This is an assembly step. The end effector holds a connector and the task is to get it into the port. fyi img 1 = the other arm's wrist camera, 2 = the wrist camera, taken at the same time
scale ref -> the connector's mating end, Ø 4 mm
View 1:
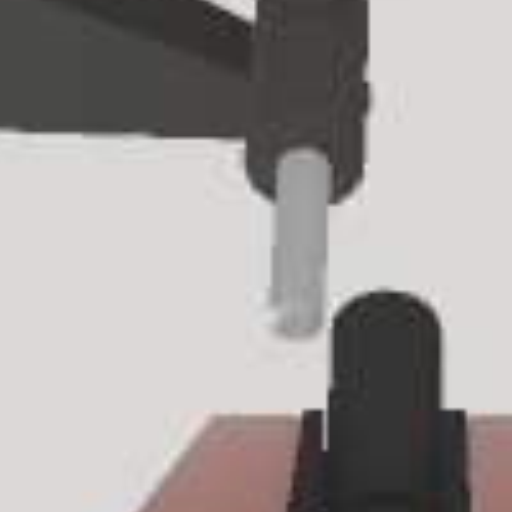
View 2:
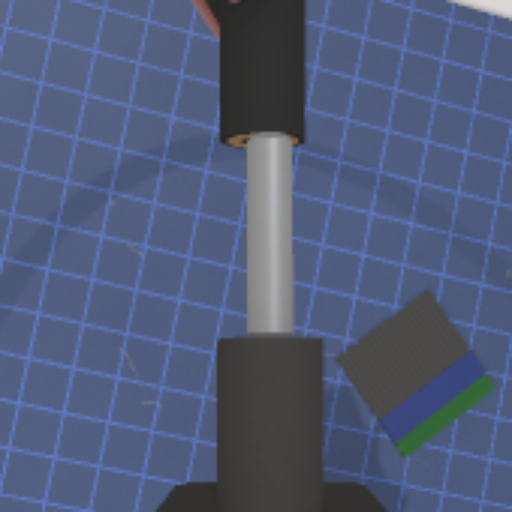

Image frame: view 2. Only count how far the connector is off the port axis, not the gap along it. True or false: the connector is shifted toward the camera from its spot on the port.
True
